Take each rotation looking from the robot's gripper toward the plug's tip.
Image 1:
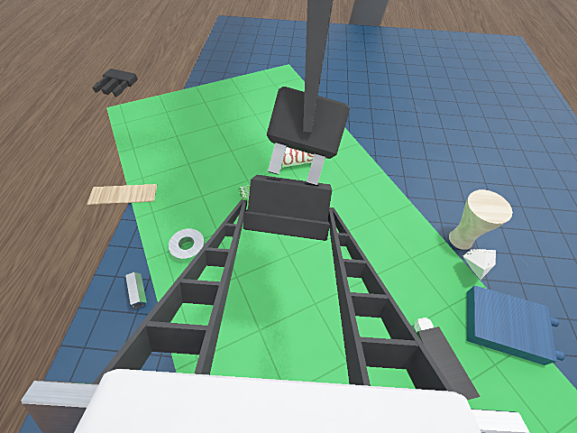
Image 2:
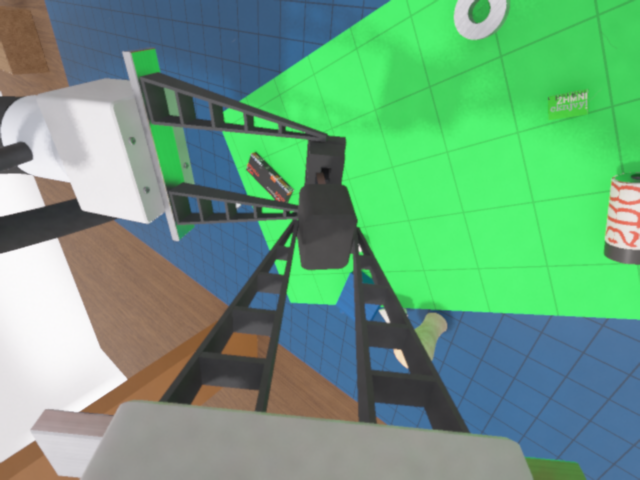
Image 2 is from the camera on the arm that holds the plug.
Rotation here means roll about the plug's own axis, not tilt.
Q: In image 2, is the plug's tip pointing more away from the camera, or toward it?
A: away
